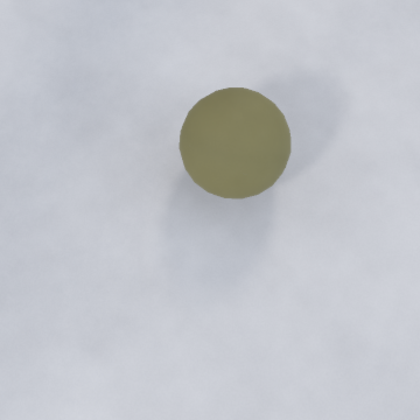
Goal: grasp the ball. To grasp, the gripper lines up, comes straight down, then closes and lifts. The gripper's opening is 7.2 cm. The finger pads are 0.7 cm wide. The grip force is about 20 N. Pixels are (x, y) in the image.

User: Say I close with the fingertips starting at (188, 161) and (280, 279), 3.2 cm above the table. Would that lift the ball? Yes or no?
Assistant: No
